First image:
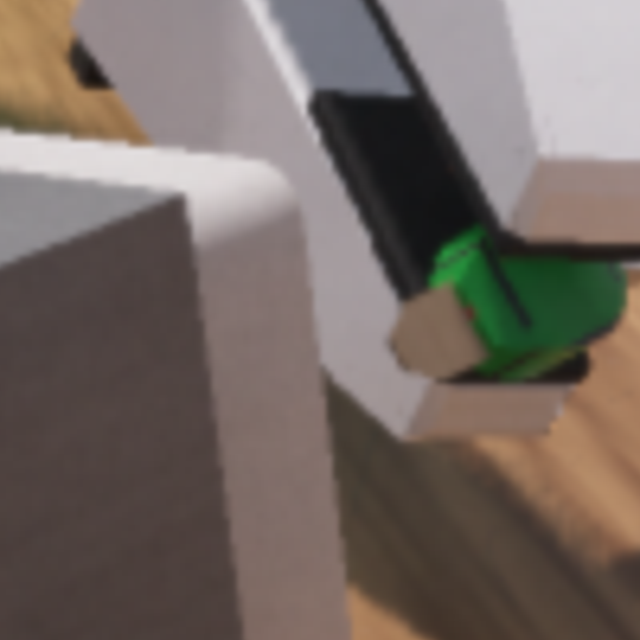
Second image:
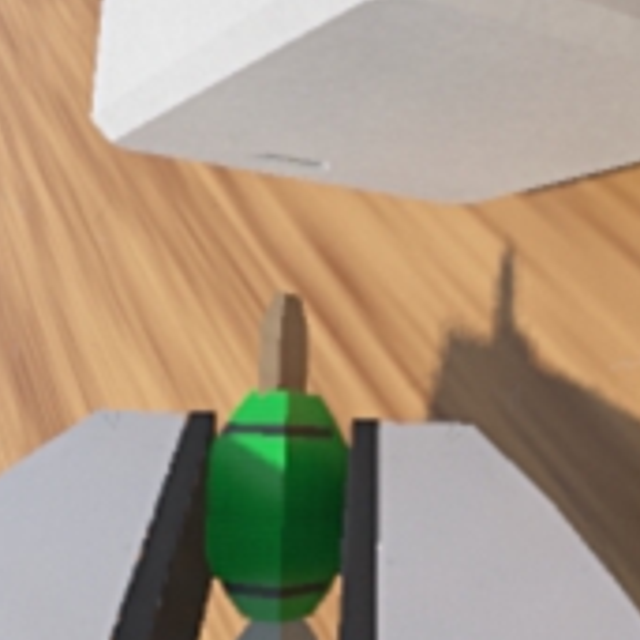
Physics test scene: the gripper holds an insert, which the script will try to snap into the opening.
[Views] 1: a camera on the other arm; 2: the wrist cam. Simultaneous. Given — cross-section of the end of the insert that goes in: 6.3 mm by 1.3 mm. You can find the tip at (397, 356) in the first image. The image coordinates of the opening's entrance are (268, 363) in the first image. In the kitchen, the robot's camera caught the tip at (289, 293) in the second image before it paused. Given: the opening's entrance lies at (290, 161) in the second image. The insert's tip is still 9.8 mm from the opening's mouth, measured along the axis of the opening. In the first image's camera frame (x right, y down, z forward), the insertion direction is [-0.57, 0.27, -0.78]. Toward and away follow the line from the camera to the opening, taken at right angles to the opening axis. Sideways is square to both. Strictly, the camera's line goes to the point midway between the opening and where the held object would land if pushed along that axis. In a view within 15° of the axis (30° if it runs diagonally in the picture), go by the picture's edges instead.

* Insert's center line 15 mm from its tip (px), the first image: (519, 293)
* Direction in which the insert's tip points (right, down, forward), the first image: [-0.57, 0.27, -0.78]
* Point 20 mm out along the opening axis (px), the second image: (279, 421)
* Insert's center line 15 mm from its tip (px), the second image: (282, 483)
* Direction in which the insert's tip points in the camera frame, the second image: [0.03, -0.98, 0.20]
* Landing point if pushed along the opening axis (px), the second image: (295, 173)
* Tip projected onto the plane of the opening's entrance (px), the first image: (309, 401)

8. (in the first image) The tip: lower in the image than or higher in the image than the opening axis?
Lower

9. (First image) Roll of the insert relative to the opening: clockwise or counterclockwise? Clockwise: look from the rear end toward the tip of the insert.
Clockwise

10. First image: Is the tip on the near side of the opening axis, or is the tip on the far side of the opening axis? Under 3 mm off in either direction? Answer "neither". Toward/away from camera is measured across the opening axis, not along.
neither

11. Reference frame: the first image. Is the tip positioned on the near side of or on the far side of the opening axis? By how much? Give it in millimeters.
1.9 mm to the near side

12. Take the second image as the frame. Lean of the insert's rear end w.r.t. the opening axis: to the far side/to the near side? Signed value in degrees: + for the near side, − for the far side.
0
